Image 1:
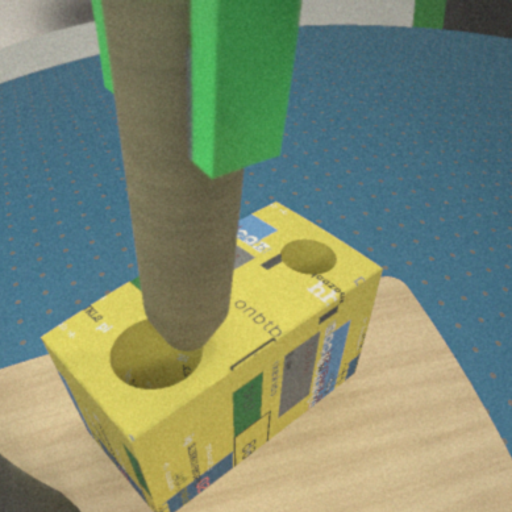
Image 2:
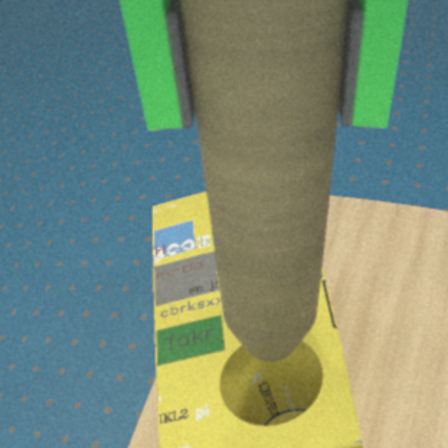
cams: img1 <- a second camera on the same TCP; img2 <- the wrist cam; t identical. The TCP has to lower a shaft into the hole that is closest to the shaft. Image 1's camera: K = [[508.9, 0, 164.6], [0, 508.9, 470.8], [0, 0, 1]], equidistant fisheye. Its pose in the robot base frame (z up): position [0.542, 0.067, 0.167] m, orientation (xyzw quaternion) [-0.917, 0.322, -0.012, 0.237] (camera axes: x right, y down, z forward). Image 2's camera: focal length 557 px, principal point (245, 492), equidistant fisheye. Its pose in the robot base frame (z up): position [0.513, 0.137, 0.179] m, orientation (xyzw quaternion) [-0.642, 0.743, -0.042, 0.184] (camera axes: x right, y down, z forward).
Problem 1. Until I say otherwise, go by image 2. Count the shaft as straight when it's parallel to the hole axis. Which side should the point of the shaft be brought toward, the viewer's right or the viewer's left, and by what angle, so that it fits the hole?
The viewer's right, 9.8°
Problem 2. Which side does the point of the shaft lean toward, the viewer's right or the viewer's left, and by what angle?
The viewer's left, 9.8°
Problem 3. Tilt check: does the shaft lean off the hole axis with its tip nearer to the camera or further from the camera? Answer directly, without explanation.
further
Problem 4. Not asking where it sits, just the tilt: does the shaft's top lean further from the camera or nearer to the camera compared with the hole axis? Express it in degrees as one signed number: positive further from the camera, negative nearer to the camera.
-3.1
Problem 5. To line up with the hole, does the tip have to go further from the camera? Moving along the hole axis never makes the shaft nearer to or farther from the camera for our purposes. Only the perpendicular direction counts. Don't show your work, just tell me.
no
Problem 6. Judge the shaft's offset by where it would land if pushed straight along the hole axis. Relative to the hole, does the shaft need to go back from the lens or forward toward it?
Forward toward the lens, 9.6 mm.
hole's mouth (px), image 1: (155, 351)
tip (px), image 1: (186, 330)
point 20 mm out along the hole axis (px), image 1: (144, 300)
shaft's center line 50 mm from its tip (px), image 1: (185, 196)
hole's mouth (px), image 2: (270, 378)
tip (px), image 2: (270, 339)
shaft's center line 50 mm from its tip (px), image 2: (268, 192)
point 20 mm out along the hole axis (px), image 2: (253, 334)
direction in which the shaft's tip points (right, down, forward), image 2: [0.04, 0.30, 0.95]
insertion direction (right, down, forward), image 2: [0.22, 0.30, 0.93]
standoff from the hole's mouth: 2.3 mm
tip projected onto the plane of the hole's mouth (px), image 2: (271, 344)
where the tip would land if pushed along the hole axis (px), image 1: (187, 336)
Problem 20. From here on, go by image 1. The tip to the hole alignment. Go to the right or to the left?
left
